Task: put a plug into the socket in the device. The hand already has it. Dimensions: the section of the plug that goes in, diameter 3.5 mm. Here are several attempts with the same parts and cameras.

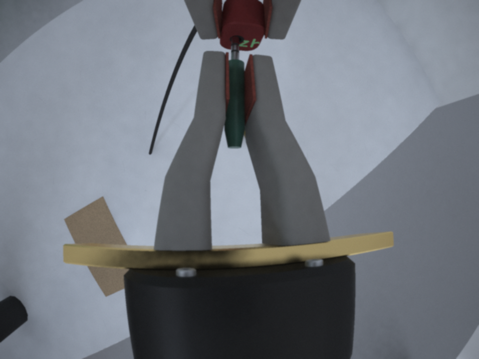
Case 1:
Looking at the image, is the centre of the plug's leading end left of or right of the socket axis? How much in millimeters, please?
left, 1 mm
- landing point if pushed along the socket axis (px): (235, 37)
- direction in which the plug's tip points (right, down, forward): [0.00, -1.00, 0.01]

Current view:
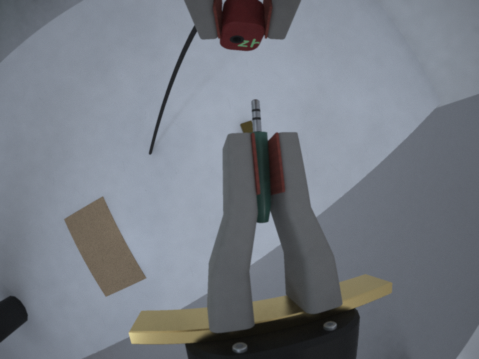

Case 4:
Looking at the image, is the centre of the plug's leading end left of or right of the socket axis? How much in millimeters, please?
right, 8 mm
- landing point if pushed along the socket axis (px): (254, 41)
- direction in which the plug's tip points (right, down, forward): [-0.06, -1.00, -0.06]

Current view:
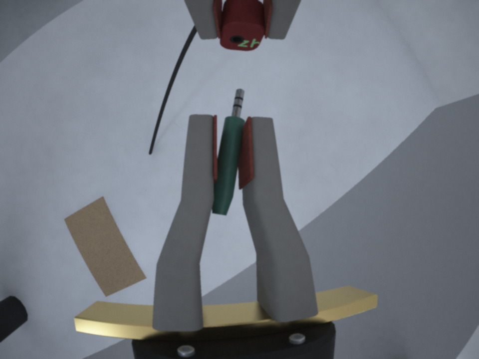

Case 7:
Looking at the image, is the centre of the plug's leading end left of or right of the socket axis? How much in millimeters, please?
right, 2 mm
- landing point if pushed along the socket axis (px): (240, 38)
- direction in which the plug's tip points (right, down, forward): [0.15, -0.98, 0.15]

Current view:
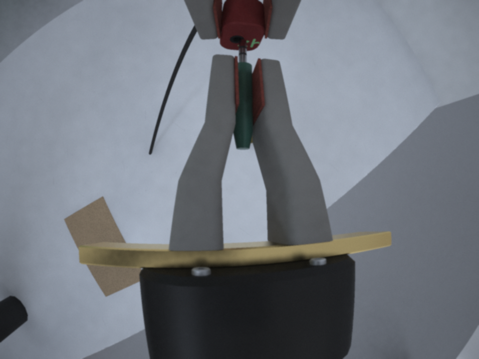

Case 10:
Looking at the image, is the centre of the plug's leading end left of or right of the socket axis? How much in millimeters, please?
right, 3 mm
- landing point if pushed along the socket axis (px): (242, 40)
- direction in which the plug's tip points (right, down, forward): [0.00, -1.00, 0.01]

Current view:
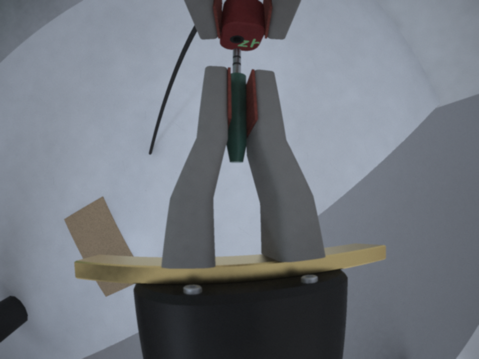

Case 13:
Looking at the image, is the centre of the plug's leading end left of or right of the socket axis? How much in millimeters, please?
0 mm
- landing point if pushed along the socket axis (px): (236, 39)
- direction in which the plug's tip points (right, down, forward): [0.00, -1.00, 0.01]

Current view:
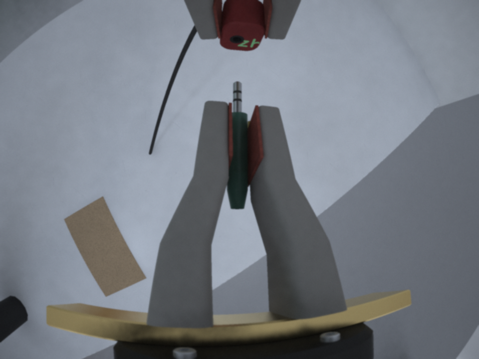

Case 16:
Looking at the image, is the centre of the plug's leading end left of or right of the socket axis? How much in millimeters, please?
0 mm
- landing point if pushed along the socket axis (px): (237, 36)
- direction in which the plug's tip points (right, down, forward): [0.00, -1.00, 0.01]

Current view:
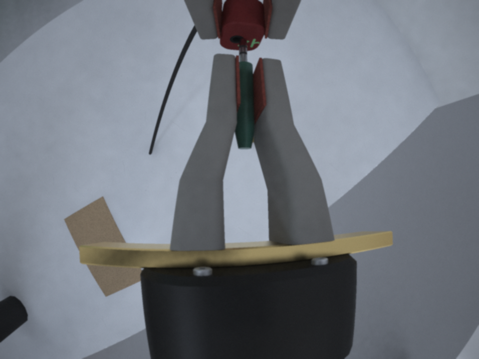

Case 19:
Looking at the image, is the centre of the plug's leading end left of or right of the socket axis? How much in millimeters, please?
right, 3 mm
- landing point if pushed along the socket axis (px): (242, 39)
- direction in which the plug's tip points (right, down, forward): [-0.01, -1.00, 0.00]

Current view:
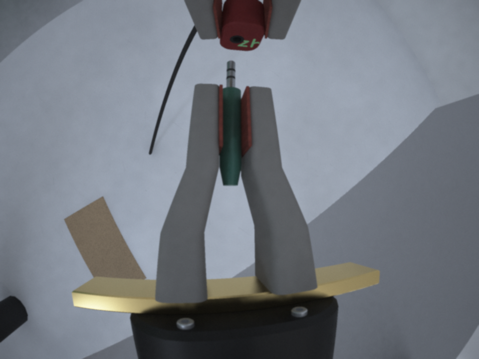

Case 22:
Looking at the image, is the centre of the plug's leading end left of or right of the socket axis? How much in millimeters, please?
left, 2 mm
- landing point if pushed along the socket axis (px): (231, 34)
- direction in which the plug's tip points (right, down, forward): [-0.01, -1.00, 0.08]
